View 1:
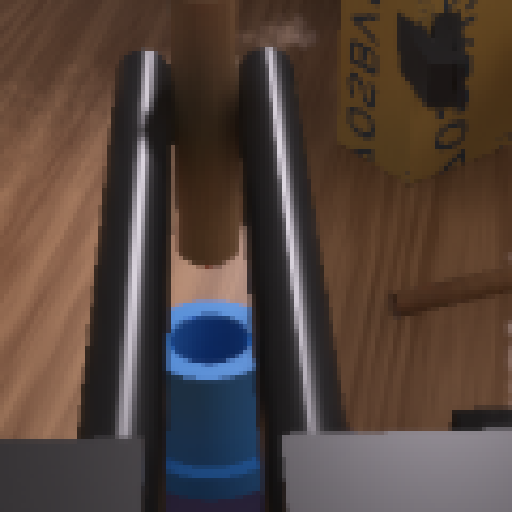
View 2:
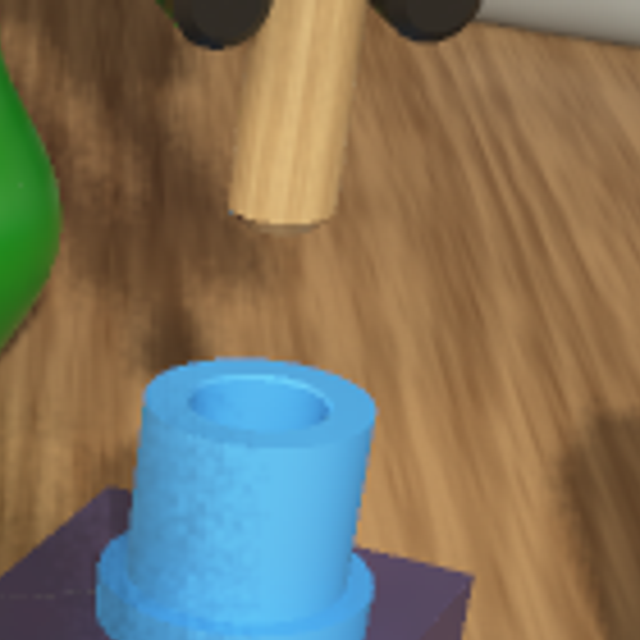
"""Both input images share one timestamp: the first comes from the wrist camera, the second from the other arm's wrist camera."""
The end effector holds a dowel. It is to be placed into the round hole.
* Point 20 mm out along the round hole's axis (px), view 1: x=206, y=201
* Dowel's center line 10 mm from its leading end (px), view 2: x=299, y=76
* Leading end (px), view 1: x=208, y=255
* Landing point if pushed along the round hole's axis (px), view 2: x=255, y=397
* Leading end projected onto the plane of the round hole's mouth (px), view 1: x=210, y=342
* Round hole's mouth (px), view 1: x=209, y=338
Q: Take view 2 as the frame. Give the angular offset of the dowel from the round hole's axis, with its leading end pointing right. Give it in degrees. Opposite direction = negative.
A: 0.1
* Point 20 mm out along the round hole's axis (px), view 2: x=298, y=124
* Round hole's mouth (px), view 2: x=259, y=402
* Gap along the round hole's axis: 12.9 mm
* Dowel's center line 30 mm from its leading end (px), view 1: x=203, y=30
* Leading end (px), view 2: x=279, y=222
